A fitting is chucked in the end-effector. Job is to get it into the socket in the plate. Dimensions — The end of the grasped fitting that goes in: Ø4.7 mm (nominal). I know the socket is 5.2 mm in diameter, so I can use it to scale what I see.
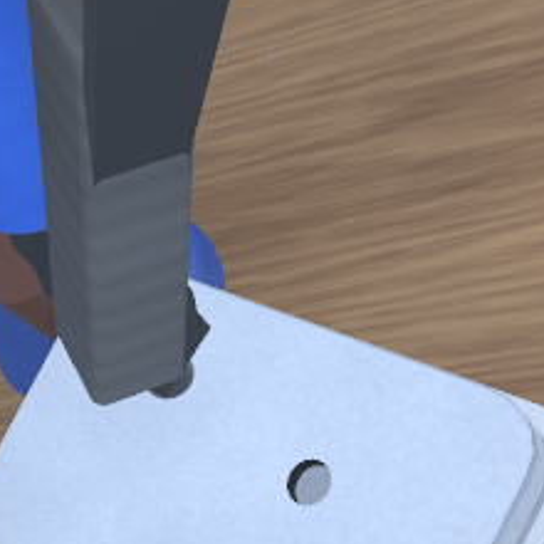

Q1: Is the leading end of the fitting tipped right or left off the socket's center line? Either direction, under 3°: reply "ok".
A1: Left
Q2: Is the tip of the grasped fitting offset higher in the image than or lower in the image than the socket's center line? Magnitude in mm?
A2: Higher, 1.0 mm
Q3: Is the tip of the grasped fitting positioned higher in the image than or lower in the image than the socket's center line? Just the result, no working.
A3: Higher
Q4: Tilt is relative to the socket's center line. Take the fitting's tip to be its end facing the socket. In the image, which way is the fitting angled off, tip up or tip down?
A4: Tip down
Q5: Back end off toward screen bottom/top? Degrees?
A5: Toward screen top, 3°
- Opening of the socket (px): [309, 482]
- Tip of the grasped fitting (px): [169, 376]
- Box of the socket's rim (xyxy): [287, 459, 331, 505]
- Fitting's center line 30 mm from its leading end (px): [56, 183]
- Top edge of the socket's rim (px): [307, 459]
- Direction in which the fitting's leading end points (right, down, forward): [0.30, 0.45, 0.84]
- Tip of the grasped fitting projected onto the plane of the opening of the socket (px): [304, 474]
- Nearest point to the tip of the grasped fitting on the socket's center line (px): [174, 385]
